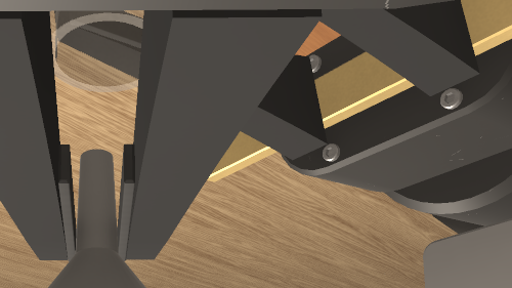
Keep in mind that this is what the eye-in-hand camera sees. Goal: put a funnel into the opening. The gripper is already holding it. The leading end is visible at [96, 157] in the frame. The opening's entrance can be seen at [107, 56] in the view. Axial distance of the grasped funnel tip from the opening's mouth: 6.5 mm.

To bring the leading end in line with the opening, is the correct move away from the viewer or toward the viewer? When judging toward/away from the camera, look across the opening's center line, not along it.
Toward
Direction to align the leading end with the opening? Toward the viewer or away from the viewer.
Toward
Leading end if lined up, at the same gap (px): [107, 87]
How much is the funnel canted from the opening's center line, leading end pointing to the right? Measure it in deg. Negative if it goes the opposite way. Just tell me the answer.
0
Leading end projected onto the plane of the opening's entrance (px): [96, 130]
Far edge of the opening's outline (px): [106, 86]
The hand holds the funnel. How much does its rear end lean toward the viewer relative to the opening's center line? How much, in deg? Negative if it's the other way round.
2
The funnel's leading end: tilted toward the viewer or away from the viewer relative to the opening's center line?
Away
